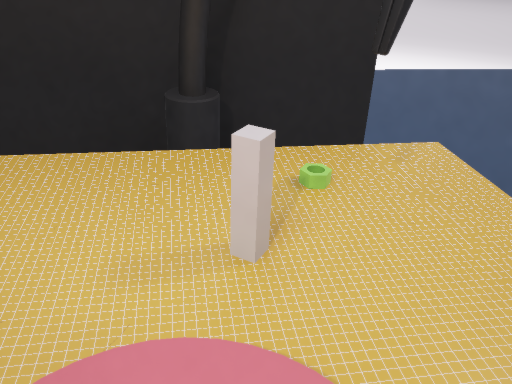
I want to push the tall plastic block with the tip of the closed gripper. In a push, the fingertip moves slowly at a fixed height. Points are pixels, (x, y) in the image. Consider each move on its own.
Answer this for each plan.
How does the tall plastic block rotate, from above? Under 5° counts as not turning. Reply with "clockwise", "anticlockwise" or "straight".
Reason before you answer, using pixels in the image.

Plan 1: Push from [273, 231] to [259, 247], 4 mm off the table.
Center of mass: [251, 196]
Looking along the push, its line passes 7 mm left of the center of mass.
Pushing on the left turns it clockwise.
Answer: clockwise

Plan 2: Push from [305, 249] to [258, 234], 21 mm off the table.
Center of mass: [251, 196]
The line of the push goes through the center of mass.
That leaves almost no lever to turn it.
Answer: straight
